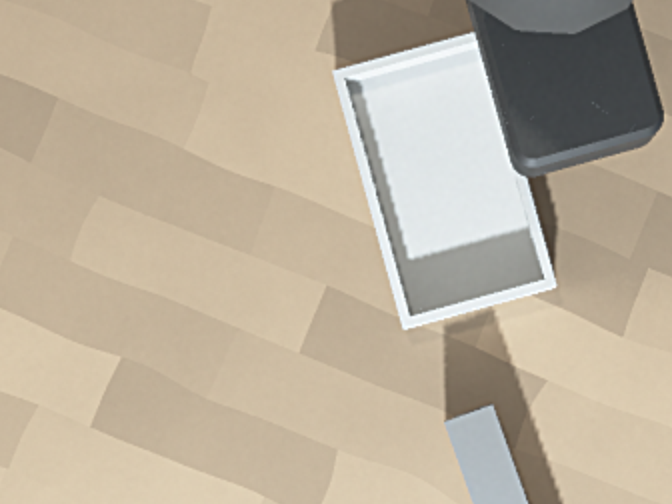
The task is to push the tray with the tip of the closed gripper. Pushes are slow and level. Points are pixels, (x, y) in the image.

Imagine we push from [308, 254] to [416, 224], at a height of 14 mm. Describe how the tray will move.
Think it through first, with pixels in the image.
In the image, it goes mostly right.
The center of mass is at [444, 181].
The push's line passes below the center of mass.
Pushing right, below the center of mass, turns it counterclockwise.
Answer: It slides, and turns counterclockwise by about 10° (seen from above).
